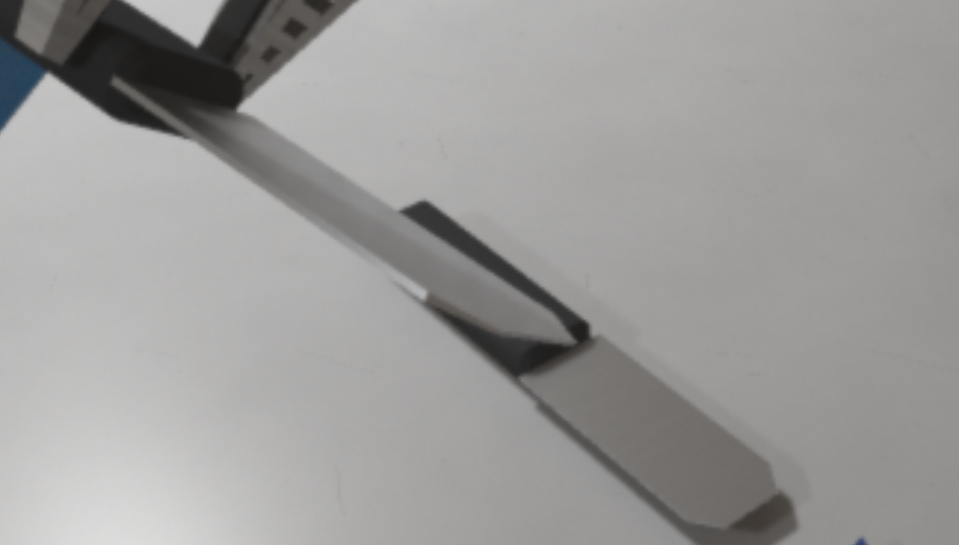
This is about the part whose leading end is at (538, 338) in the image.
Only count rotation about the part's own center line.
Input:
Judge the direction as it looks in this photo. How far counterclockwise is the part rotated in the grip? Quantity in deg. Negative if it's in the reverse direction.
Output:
8

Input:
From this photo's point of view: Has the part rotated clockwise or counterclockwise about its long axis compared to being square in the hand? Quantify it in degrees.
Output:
counterclockwise, 8°

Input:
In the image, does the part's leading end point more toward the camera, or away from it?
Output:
toward
